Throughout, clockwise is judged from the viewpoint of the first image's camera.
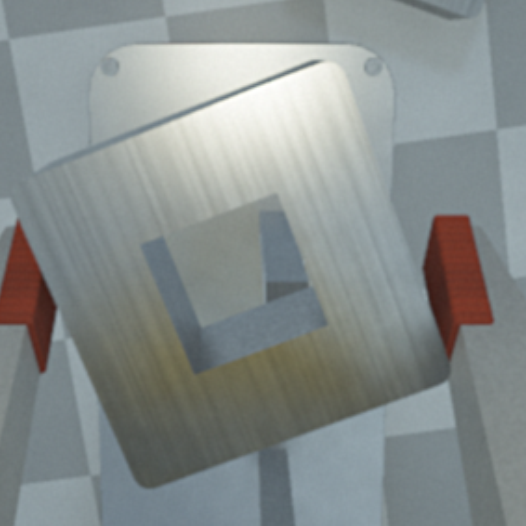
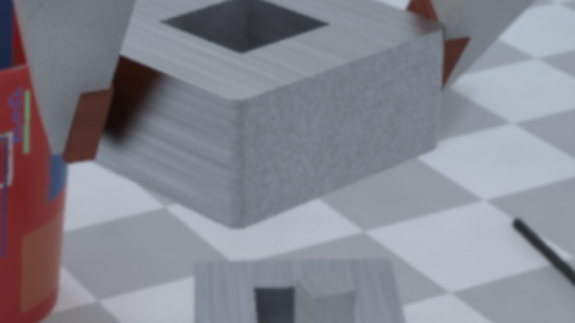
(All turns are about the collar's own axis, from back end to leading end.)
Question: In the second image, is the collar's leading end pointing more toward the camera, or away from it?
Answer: Away
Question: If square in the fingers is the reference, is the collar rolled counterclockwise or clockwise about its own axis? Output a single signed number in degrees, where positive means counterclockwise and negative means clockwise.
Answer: 21
